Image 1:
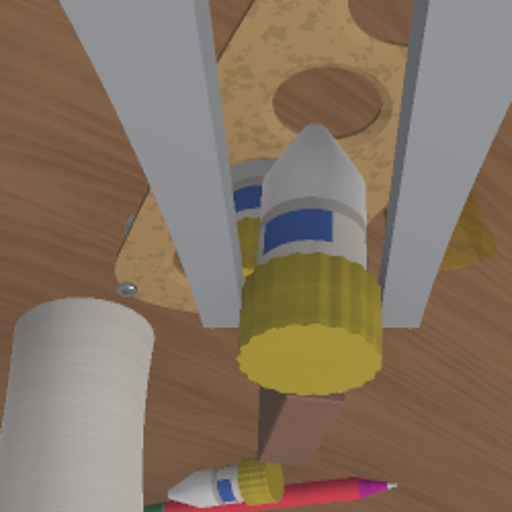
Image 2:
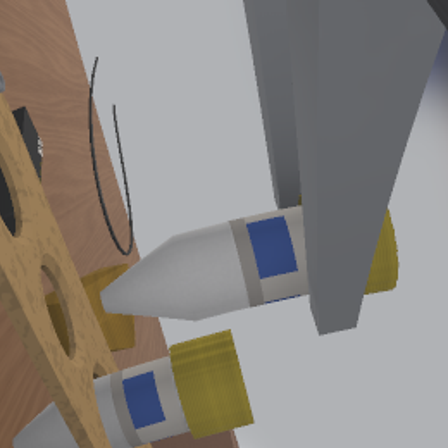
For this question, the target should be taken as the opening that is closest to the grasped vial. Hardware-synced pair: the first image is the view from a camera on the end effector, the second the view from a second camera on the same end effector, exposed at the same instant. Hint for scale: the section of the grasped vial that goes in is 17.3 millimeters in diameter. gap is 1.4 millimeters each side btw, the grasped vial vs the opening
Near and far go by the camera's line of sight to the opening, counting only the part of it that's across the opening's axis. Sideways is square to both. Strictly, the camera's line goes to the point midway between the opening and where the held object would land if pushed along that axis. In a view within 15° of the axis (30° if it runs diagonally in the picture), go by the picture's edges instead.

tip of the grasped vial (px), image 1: (315, 131)
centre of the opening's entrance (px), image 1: (327, 108)
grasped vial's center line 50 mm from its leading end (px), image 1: (309, 347)
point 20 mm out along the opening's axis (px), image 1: (327, 178)
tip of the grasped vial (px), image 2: (103, 302)
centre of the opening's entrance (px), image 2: (63, 310)
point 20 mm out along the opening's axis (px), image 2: (164, 278)
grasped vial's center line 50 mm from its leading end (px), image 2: (367, 238)
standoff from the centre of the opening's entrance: 8.2 mm
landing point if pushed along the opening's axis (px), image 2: (63, 316)
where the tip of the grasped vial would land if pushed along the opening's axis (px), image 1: (315, 104)

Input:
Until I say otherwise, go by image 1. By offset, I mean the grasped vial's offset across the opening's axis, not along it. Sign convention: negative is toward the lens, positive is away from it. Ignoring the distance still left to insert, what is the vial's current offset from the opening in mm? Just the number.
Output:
-1.2

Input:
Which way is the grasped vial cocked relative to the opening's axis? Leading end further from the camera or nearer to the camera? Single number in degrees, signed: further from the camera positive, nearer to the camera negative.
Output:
+0.4
